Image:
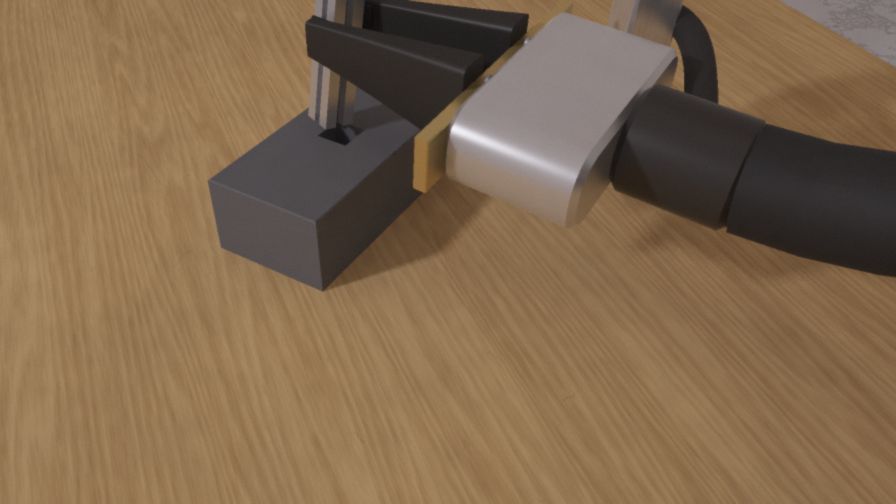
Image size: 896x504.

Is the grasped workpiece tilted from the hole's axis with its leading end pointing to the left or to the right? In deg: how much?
Left, 8°
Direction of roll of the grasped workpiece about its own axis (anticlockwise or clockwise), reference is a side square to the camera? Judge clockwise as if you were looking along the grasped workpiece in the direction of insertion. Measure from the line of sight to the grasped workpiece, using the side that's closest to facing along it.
Anticlockwise
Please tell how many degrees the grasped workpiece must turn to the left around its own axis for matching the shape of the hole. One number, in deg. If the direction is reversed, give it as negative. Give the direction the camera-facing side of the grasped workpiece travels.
-21
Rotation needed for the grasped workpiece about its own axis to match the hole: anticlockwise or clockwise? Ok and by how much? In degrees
Anticlockwise, 21°
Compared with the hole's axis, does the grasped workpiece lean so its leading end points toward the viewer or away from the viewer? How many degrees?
Toward, 4°
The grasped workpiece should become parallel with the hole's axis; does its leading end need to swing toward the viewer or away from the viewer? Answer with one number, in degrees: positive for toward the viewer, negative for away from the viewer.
-4
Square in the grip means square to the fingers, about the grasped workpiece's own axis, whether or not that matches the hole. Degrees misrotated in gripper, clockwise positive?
+21°
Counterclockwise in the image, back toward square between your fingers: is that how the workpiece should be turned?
Yes
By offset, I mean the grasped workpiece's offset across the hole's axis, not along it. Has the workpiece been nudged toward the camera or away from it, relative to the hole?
Away from it
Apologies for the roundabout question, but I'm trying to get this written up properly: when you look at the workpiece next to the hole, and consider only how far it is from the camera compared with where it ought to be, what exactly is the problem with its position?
It's too far from the camera
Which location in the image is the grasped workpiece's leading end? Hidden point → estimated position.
(330, 119)
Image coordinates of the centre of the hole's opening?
(341, 132)
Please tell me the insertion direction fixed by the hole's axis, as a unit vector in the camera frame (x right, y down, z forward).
[-0.02, 0.76, 0.65]
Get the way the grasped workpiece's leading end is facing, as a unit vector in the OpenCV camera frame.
[-0.15, 0.81, 0.57]
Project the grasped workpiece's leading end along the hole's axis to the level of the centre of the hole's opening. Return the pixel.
(331, 129)
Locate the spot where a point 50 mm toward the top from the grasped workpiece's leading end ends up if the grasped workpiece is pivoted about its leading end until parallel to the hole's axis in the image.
(322, 19)
